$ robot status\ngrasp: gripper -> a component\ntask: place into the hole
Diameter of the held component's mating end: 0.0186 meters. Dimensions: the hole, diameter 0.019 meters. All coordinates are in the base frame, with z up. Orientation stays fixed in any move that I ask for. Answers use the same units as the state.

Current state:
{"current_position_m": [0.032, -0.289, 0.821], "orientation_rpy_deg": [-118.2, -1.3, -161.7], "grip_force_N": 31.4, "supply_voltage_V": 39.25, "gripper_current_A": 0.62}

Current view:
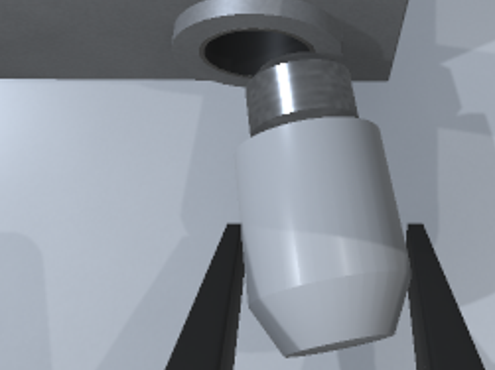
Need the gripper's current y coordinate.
-0.289
